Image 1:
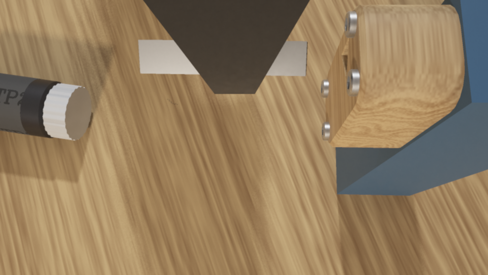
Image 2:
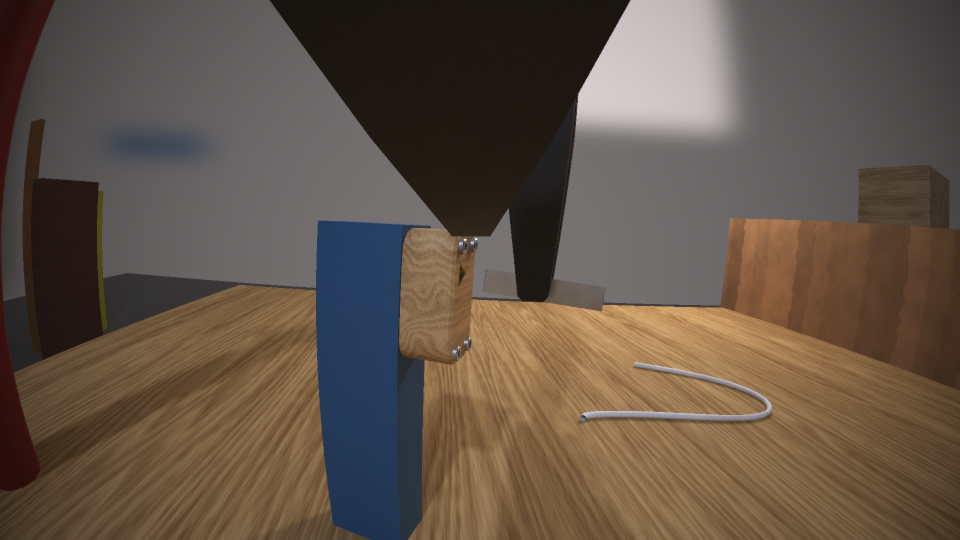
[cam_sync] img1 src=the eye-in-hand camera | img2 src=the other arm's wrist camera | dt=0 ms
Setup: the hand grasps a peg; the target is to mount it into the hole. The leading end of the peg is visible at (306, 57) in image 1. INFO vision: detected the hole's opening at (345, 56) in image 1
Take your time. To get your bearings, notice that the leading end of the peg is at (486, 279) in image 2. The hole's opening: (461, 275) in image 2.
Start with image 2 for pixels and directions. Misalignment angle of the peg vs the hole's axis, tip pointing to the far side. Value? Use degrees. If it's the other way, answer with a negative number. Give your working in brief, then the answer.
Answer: If it were straight, the peg would be seen about 76° from end-on
It's seen about 75° from end-on
Its back end leans 76 - 75 = 1° to the near side, so its tip points to the far side
=> 1
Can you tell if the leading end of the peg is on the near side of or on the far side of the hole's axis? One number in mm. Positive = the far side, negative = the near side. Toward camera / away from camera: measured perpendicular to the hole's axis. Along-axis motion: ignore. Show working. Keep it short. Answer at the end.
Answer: Image 2: tip at (486, 279), hole at (461, 275)
Image 1: tip at (306, 57), hole at (345, 56)
Let g be the gap along the axis, d the offset away from image 2's camera, and s the offset downward in image 2
s ≈ 0.7 mm
In image 2 it looks 9.1 mm out along the axis: 0.95 g + 0.3 d = 9.1
In image 1 it looks 0.3 mm across the axis (down is positive): 0.95 d + 0.3 s = 0.3
Solving: g = 9.5 mm, d = 0.1 mm
=> 0.1
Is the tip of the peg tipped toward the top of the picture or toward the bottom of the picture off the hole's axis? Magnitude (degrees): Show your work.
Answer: Tip at (486, 279)
30 mm back along its center line: (568, 292)
If it were straight, that would be at (568, 288)
The difference has a component of 4.4 px toward the bottom of the picture
At about 2.86 px/mm, that's 4.4 / 2.86 = 1.5 mm
Its back end leans asin(1.5 / 30) = 3° that way, so its tip points toward the top of the picture
=> 3 deg up
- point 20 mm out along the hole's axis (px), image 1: (264, 56)
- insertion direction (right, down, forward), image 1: [1.00, 0.01, -0.05]
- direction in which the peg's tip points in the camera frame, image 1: [0.99, 0.03, -0.10]
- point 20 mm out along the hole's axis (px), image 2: (514, 280)
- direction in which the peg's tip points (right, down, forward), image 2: [-0.95, -0.15, 0.28]
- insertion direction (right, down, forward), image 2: [-0.96, -0.10, 0.26]
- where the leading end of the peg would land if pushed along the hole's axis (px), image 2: (461, 277)
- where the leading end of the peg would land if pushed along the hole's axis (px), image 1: (344, 58)
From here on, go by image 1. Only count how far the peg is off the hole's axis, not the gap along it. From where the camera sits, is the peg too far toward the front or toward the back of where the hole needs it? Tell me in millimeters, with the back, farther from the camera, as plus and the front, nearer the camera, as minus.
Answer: +0.6 mm
